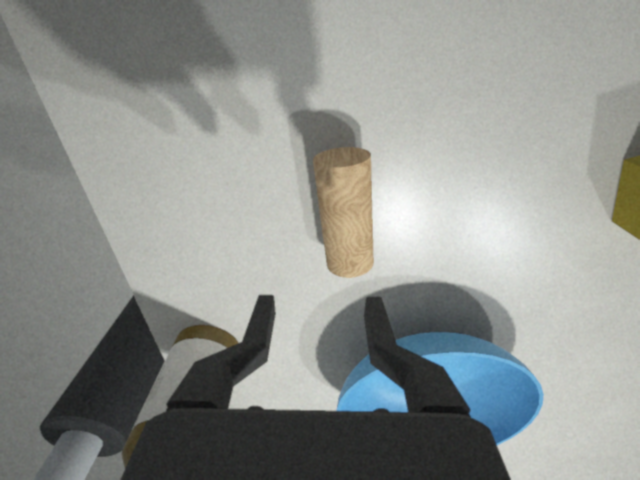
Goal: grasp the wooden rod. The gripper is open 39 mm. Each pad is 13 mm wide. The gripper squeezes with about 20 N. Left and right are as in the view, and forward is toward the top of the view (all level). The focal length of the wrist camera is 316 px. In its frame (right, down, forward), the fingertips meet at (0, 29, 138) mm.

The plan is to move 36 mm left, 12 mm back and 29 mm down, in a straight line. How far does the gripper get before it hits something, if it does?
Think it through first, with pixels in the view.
Path of the gripper's tip: (319, 306) to (253, 281)
Height above the table: 87 mm to 58 mm
Nothing is in the way.
Answer: All the way
